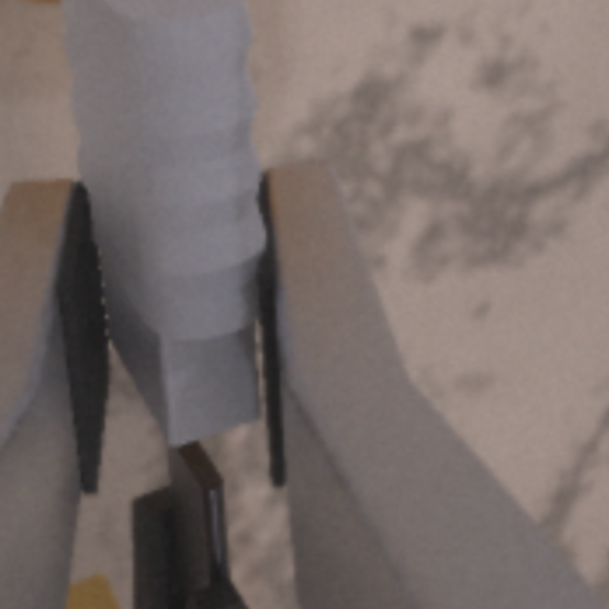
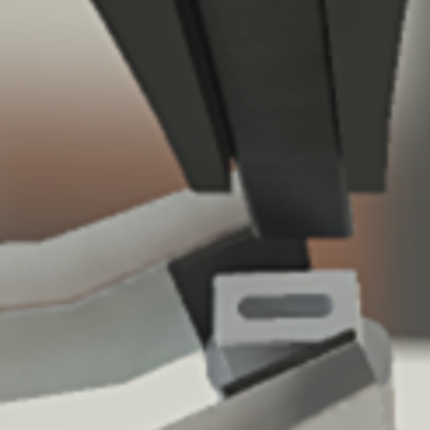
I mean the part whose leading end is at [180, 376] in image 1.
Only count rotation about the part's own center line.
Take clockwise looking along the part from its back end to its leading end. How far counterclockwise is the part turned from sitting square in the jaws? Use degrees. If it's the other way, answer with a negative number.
22
